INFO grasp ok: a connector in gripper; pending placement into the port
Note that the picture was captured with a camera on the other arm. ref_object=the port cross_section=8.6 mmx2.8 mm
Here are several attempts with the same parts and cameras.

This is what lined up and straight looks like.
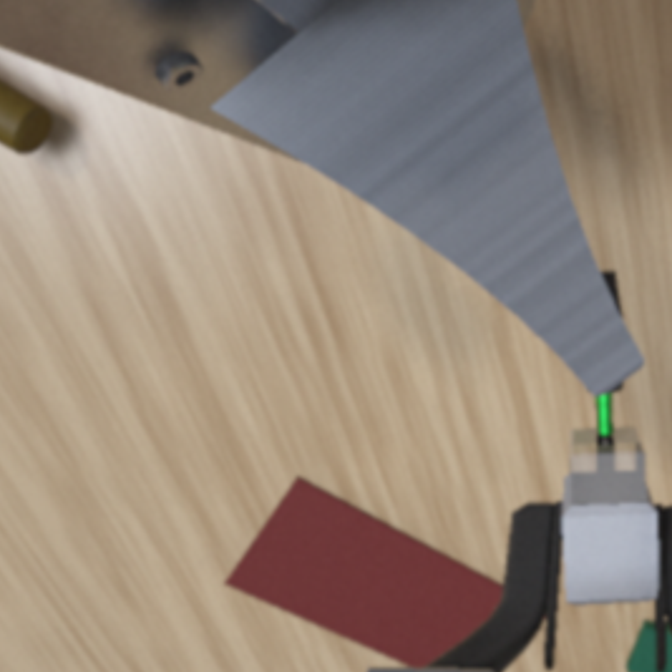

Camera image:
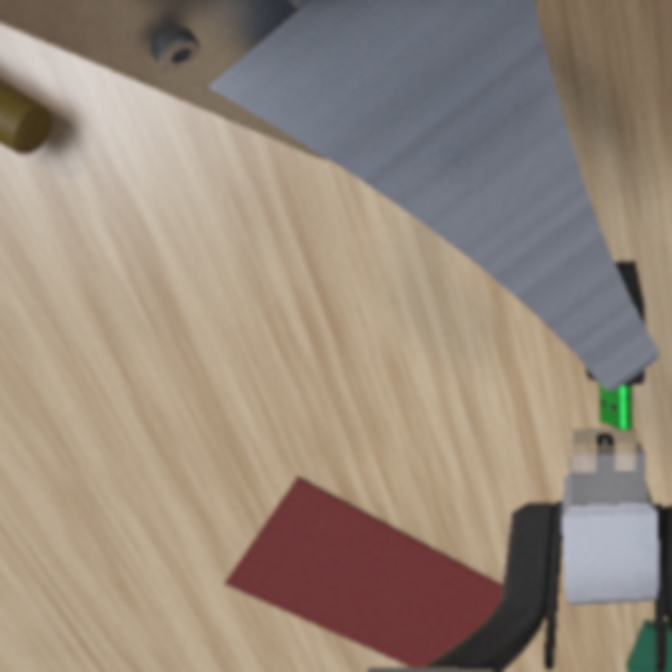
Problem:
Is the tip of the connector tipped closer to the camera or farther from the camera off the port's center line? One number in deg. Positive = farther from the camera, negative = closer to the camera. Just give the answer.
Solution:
0
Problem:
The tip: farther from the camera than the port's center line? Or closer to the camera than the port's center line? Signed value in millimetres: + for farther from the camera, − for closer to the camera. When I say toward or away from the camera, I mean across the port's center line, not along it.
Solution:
-3.2
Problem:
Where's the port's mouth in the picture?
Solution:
(605, 439)
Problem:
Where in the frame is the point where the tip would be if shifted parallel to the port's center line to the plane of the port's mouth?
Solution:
(616, 444)

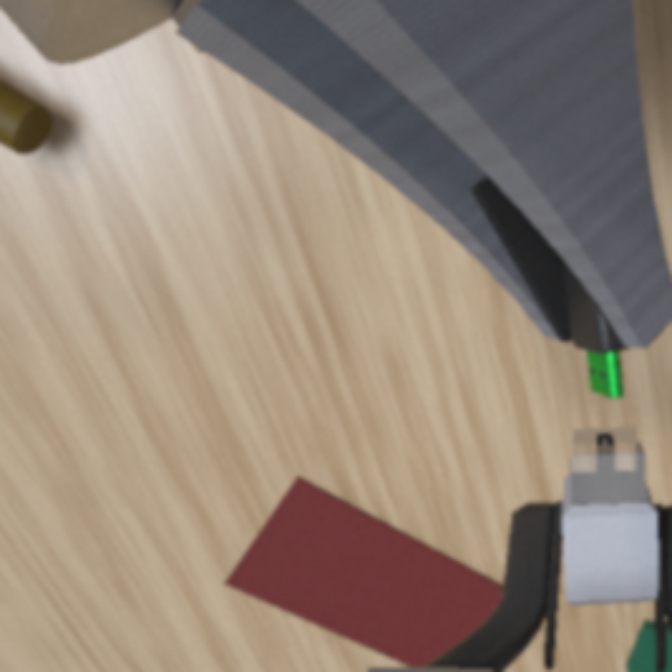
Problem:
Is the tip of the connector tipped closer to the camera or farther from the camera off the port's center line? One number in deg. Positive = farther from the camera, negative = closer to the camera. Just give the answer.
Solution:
3
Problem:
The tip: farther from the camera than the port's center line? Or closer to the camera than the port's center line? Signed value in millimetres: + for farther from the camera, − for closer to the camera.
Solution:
-5.7
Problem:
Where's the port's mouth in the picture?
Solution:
(605, 439)
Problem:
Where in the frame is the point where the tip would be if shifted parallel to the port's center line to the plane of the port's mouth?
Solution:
(608, 448)

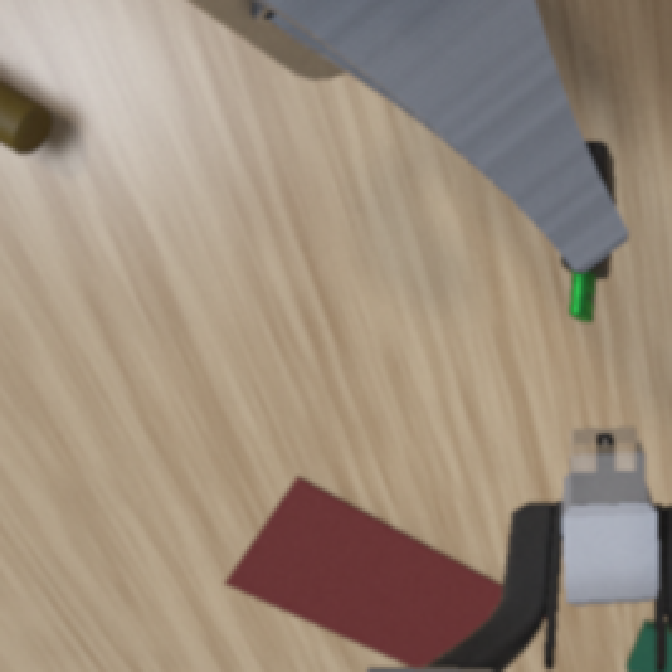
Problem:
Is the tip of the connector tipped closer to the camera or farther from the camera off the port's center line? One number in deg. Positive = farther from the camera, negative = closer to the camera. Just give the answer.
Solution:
-11
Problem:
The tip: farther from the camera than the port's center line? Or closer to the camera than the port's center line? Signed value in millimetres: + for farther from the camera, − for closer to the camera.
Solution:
-1.8
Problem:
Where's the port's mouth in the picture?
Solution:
(605, 439)
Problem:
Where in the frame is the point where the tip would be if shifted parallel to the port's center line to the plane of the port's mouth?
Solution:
(585, 442)

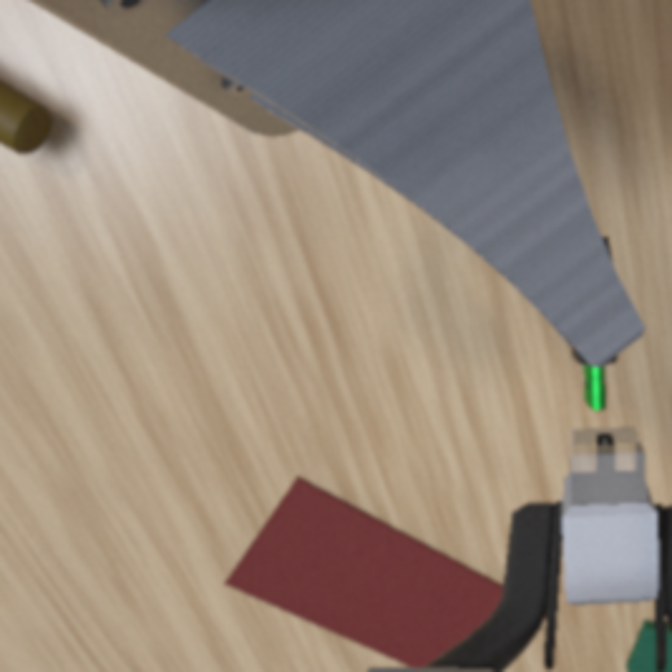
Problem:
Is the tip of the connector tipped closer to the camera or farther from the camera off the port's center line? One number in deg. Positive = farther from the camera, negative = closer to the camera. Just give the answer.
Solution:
0
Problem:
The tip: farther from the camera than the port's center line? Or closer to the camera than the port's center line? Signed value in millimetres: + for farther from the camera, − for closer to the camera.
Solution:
-4.0
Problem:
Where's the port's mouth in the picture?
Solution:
(605, 439)
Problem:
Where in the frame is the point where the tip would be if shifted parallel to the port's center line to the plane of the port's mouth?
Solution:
(596, 445)

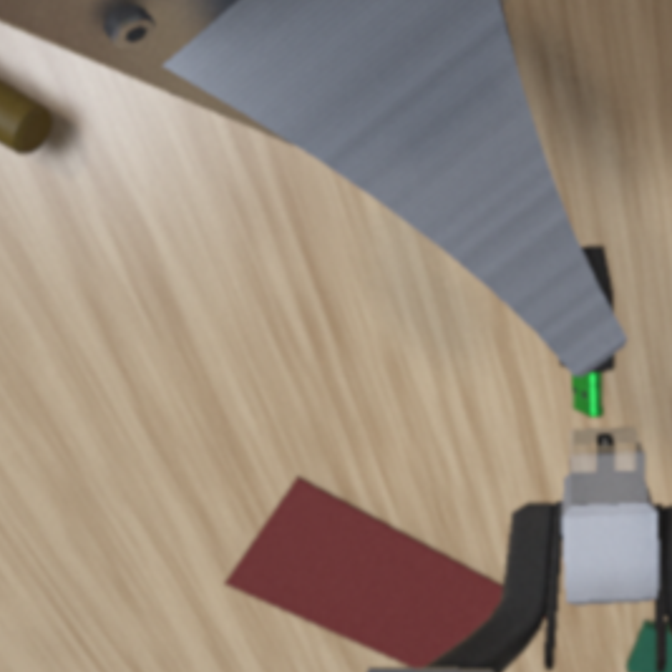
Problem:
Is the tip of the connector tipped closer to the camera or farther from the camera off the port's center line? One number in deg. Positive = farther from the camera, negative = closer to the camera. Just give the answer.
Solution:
0
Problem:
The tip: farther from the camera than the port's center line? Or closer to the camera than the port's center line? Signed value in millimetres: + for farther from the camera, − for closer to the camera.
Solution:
-3.3
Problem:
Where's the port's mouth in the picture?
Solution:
(605, 439)
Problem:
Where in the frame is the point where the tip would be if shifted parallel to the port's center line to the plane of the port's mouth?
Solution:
(588, 445)

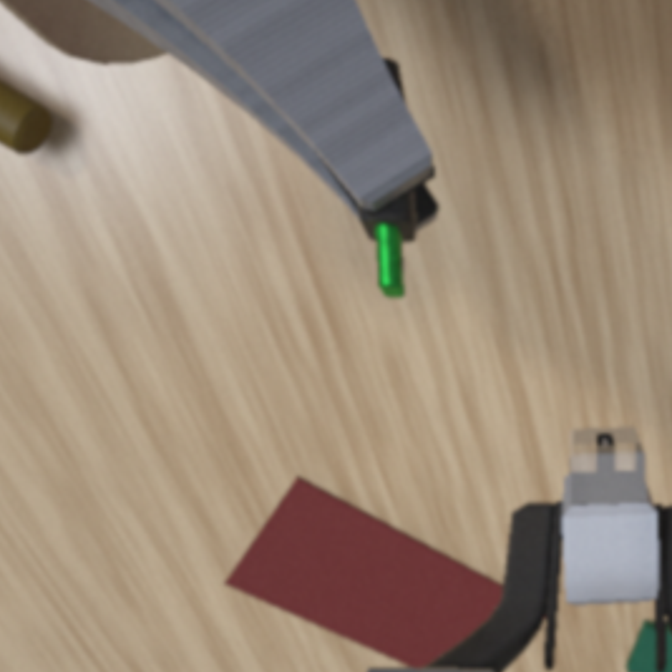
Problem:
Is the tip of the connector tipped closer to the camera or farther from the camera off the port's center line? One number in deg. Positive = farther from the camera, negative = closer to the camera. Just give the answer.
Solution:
-11
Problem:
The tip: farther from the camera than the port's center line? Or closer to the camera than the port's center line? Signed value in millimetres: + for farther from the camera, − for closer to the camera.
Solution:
-20.8
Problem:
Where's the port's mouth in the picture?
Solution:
(605, 439)
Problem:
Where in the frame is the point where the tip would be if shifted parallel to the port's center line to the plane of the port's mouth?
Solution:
(413, 491)
